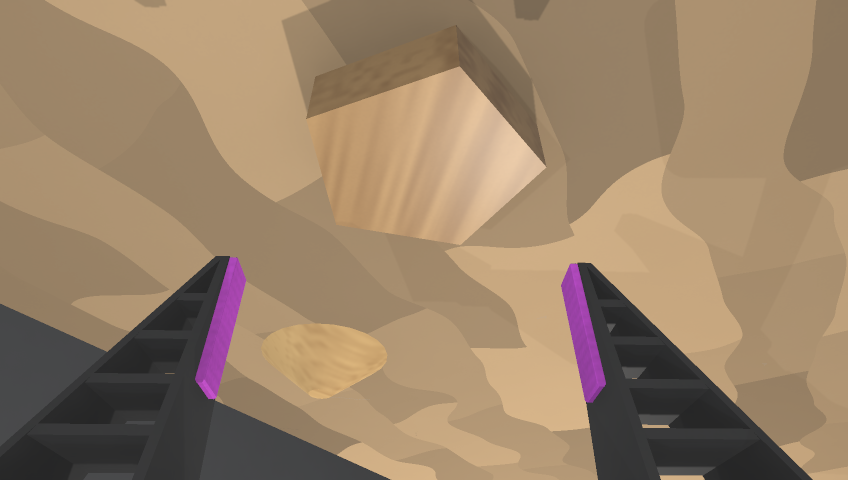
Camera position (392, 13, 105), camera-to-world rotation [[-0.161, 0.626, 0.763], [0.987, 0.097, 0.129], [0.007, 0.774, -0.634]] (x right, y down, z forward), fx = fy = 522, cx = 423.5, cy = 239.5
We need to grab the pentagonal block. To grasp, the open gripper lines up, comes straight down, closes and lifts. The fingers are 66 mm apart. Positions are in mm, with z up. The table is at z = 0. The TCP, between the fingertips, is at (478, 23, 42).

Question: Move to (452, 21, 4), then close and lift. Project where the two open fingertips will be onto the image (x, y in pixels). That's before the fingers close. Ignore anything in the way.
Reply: (258, 44) and (568, 54)

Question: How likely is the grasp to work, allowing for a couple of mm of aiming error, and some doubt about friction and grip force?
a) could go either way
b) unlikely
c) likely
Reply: b
